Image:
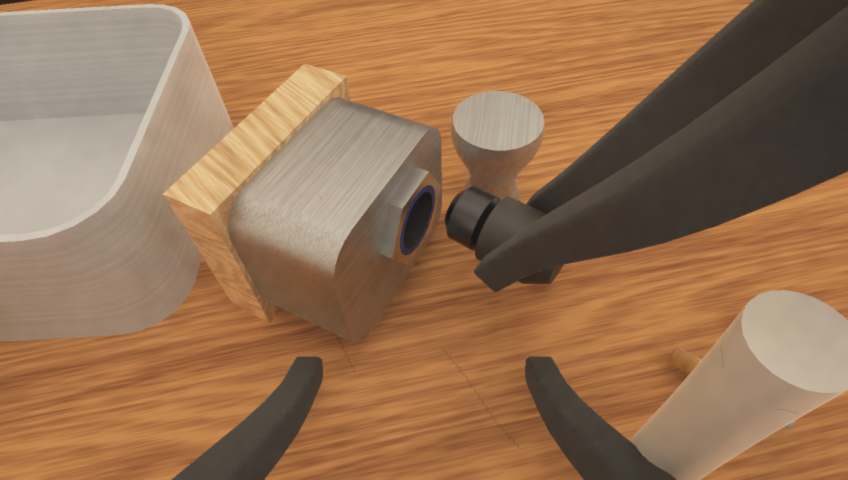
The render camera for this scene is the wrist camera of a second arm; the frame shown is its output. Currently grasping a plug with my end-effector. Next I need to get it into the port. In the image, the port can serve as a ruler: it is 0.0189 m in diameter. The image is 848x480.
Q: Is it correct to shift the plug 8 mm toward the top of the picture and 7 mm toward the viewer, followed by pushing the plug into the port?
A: No. That move goes the wrong way. Tilt the plug's tail end 7° toward the top of the picture and 5° away from the viewer, pivoting on its tip. Move the plug 8 mm toward the bottom of the picture and 7 mm toward the viewer. Then guide it straight in.
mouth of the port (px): [418, 220]
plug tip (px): [455, 208]
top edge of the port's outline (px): [428, 191]
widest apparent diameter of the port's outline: 61 px
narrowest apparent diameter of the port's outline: 20 px
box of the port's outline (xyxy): [403, 191, 432, 248]
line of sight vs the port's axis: 71°
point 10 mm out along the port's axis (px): [447, 231]
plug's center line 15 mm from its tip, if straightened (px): [499, 224]
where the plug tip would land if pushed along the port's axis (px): [433, 200]
